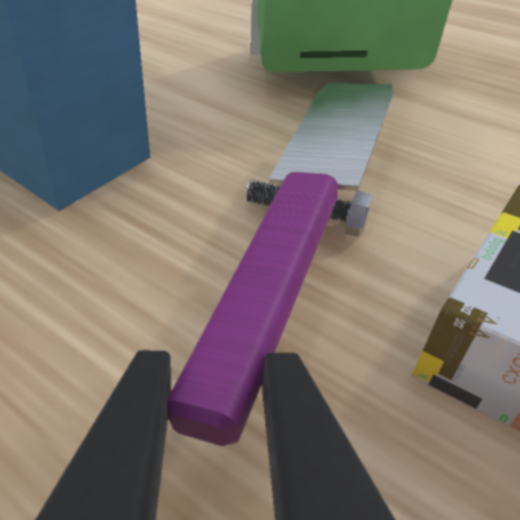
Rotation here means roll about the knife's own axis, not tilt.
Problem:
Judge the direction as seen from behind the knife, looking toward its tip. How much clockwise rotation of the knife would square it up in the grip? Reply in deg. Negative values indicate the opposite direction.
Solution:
8
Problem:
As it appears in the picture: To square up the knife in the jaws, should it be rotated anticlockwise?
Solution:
no
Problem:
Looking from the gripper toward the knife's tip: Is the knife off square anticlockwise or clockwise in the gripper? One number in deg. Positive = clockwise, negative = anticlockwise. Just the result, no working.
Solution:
-8
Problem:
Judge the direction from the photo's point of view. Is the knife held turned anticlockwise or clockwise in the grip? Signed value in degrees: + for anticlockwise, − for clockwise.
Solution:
8
